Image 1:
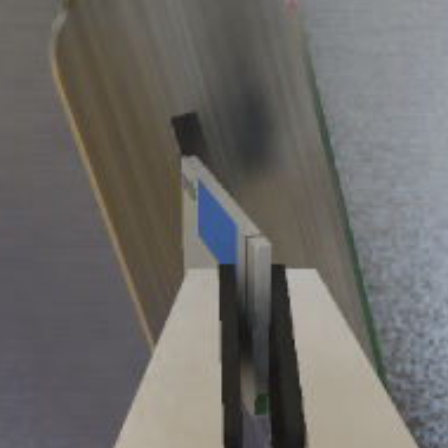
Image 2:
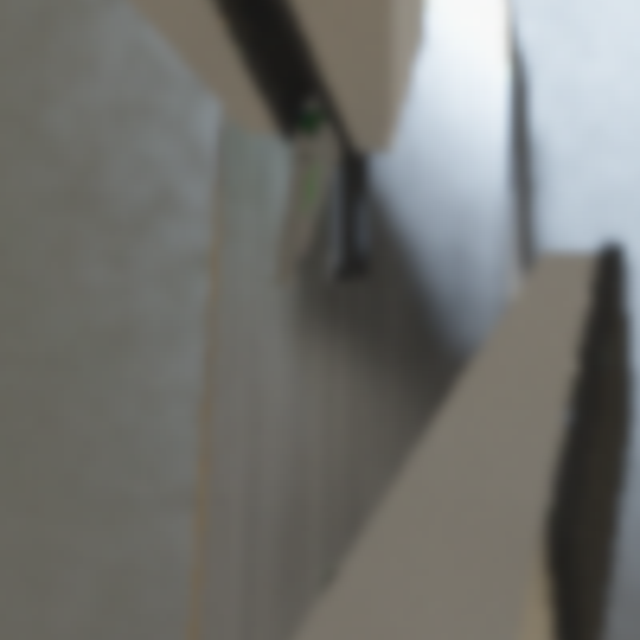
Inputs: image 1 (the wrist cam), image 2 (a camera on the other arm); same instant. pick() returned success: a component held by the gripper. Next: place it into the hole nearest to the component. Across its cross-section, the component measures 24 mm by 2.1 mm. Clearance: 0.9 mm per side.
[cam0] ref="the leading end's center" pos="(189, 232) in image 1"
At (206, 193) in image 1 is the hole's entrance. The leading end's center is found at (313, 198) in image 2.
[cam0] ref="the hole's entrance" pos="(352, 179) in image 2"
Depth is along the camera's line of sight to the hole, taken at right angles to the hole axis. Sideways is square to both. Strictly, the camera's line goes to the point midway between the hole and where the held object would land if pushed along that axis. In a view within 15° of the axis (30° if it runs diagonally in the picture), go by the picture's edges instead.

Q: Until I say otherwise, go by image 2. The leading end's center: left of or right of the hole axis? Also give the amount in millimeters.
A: 4.9 mm left

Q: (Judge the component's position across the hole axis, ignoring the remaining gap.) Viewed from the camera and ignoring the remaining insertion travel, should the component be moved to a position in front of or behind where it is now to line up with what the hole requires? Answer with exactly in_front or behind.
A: behind

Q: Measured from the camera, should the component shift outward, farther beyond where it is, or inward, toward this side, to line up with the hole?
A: Outward

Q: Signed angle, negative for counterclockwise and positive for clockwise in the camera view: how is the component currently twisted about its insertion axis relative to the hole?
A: 15°

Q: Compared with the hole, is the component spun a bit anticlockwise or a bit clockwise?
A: clockwise
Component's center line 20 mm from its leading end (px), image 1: (231, 292)
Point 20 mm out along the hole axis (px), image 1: (207, 263)
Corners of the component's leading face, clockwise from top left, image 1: (181, 156), (195, 155), (197, 302), (184, 304)
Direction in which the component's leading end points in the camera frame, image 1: [-0.26, -0.40, 0.88]
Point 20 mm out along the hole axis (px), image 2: (313, 90)
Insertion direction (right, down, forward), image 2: [0.02, 0.48, 0.87]
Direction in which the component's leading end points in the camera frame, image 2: [-0.28, 0.49, 0.82]
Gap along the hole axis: 3.2 mm
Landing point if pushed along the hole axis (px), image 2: (319, 211)
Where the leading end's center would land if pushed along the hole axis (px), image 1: (189, 221)

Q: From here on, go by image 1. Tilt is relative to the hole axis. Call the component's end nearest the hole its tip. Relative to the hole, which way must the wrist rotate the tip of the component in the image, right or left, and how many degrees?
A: Right, 17 degrees

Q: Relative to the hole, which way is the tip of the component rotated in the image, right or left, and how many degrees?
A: Left, 17 degrees
